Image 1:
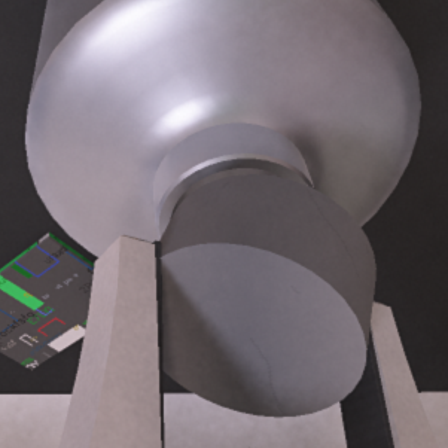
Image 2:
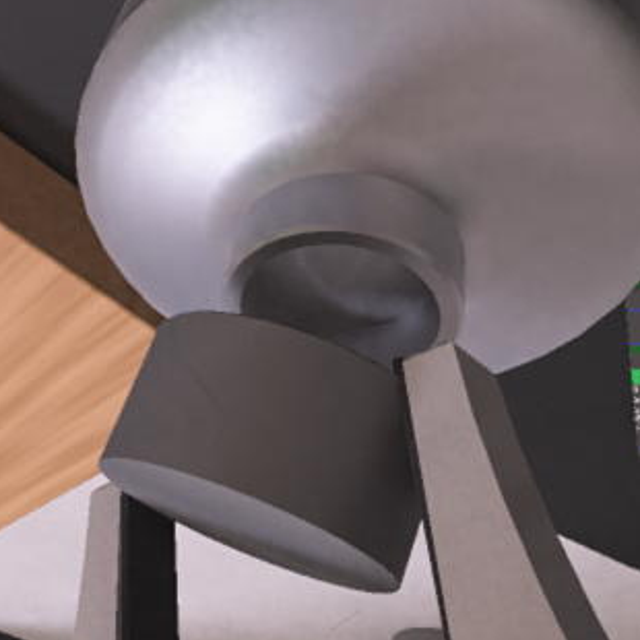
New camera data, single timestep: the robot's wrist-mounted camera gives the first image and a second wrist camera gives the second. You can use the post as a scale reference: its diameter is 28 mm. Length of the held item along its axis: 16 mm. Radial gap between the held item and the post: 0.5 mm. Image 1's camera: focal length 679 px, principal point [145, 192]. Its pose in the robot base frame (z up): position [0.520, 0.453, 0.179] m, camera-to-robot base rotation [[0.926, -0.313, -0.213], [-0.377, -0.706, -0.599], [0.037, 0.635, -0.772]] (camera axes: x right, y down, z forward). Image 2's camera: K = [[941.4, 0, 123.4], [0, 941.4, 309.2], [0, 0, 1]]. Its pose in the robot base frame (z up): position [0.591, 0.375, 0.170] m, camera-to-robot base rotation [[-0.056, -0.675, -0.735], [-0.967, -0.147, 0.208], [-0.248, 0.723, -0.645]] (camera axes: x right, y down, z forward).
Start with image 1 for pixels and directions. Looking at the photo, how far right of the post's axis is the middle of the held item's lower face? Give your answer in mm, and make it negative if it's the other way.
3.1
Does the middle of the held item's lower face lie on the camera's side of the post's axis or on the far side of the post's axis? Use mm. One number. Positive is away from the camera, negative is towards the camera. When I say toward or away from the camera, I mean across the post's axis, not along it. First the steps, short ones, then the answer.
Image 1: leading end at [266, 261], post at [237, 221]
Image 2: leading end at [296, 385], post at [337, 316]
Let g be the gap along the axis, d the offset away from image 1's camera, and s the offset to the right in image 1
s ≈ 3.1 mm
In image 1 it looks 6.8 mm out along the axis: 0.68 g + 0.73 d - 0.01 s = 6.8
In image 2 it looks -3.2 mm across the axis (right is positive): 0.99 d + 0.15 s = -3.2
Solving: g = 14.0 mm, d = -3.7 mm
Answer: -3.7
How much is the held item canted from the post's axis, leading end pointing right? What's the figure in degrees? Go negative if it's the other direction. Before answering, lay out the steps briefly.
Leading end at [266, 261]
10 mm back along its center line: [252, 306]
If it were straight, that would be at [278, 312]
The difference has a component of 24.8 px left
At about 7.22 px/mm, that's 24.8 / 7.22 = 3.4 mm
Its tail end leans asin(3.4 / 10) = 20° that way, so its leading end points right
Answer: 20
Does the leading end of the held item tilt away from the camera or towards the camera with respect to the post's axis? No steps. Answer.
Away
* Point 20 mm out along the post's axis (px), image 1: [256, 311]
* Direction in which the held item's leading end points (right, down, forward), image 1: [0.34, -0.55, 0.76]
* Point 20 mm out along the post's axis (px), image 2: [317, 457]
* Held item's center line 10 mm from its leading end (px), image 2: [263, 473]
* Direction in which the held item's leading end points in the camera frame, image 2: [0.40, -0.86, 0.32]
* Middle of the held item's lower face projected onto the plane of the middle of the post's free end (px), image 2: [312, 291]
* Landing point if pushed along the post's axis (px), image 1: [251, 201]
